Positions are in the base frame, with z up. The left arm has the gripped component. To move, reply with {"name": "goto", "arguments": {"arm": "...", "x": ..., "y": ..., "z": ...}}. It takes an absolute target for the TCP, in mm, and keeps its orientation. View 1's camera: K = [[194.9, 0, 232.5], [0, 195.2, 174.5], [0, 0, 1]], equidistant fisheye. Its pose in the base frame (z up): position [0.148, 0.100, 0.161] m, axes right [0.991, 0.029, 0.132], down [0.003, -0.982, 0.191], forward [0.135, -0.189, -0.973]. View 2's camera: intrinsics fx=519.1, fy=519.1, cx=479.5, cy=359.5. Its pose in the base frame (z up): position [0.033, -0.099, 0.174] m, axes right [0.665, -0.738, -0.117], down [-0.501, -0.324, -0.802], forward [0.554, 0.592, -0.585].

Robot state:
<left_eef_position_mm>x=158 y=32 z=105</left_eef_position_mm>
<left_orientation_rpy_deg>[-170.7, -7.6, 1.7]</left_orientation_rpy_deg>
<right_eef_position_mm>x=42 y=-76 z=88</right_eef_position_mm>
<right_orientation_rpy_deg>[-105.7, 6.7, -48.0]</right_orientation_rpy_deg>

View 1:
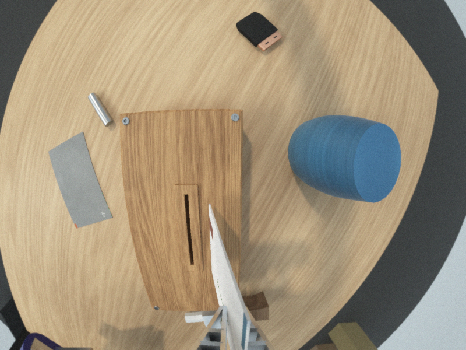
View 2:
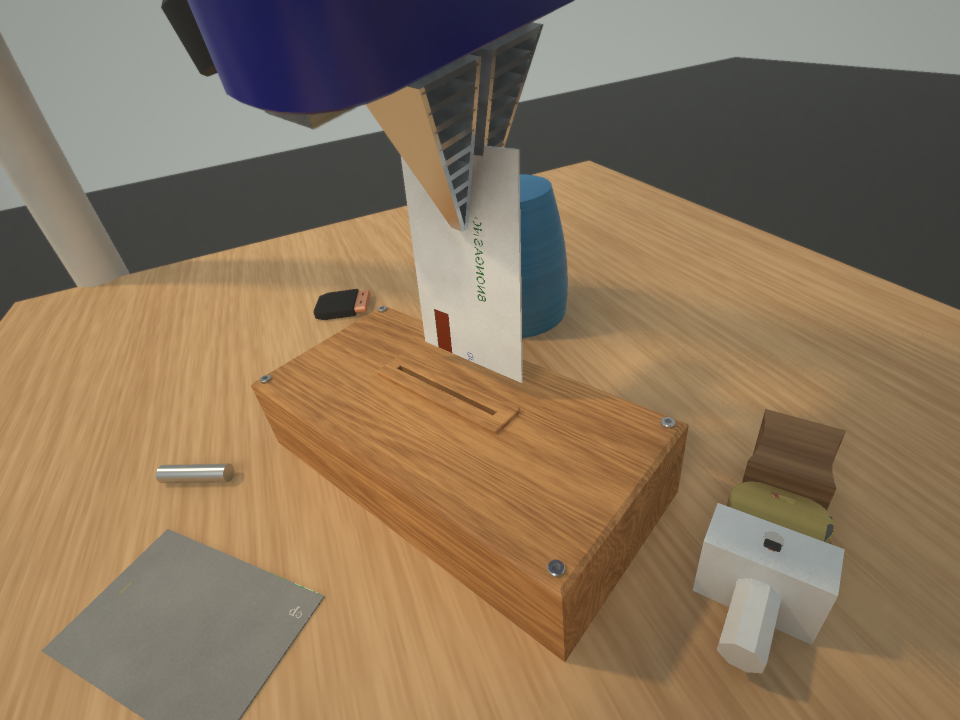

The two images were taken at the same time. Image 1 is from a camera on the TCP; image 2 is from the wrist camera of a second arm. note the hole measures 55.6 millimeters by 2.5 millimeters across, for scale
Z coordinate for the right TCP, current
88 mm
